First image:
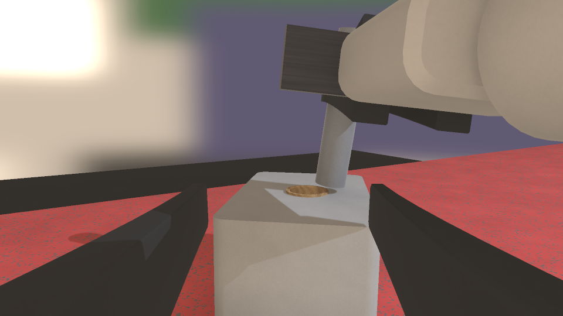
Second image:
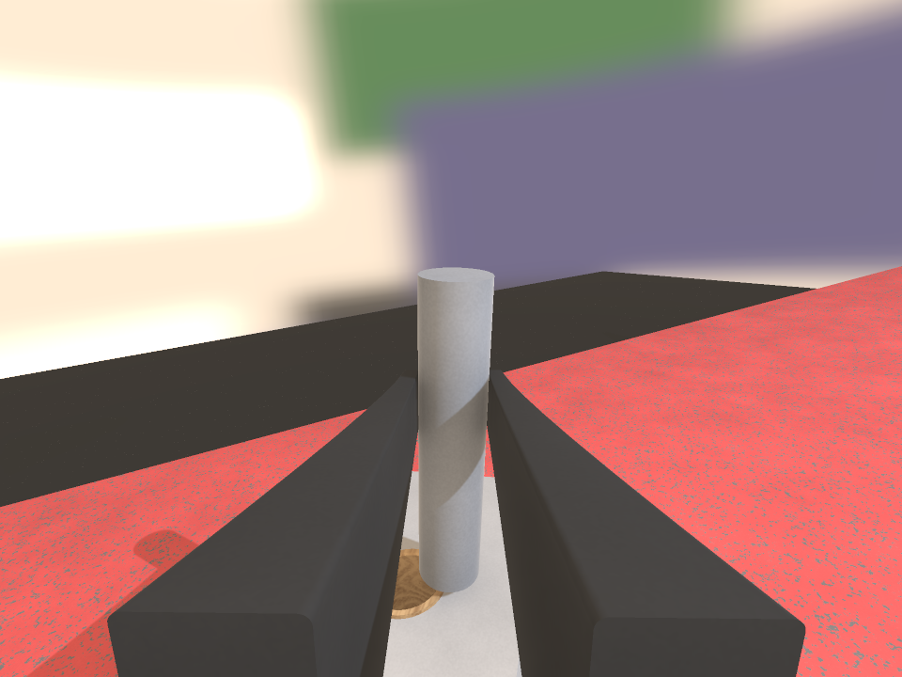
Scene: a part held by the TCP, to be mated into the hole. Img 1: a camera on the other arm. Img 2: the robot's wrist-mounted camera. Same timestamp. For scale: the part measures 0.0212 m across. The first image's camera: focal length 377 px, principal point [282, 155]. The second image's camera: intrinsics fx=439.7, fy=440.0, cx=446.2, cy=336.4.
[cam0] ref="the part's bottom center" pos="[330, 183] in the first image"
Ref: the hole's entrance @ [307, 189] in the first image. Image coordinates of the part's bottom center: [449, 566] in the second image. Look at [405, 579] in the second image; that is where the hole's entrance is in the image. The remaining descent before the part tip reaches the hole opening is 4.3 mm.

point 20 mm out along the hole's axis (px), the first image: [307, 161]
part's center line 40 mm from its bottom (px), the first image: [339, 127]
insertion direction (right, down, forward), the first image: [-0.01, 0.99, 0.14]
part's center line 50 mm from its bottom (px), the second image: [451, 443]
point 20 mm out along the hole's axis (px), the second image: [398, 531]
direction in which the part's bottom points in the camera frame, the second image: [-0.02, 0.95, 0.33]
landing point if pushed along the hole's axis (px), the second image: [450, 576]
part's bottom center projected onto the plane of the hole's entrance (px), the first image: [329, 189]
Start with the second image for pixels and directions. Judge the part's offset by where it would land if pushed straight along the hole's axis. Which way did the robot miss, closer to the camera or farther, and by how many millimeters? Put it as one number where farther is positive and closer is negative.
-3 mm
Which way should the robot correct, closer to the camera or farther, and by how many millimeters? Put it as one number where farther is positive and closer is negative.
+3 mm
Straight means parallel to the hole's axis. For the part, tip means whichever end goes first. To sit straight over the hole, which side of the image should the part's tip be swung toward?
Right
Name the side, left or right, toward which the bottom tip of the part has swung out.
left
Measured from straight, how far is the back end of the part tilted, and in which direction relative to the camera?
5°, toward the camera
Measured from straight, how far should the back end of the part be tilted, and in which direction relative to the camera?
5°, away from the camera
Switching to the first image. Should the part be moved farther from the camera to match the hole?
No
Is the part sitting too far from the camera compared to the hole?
Yes
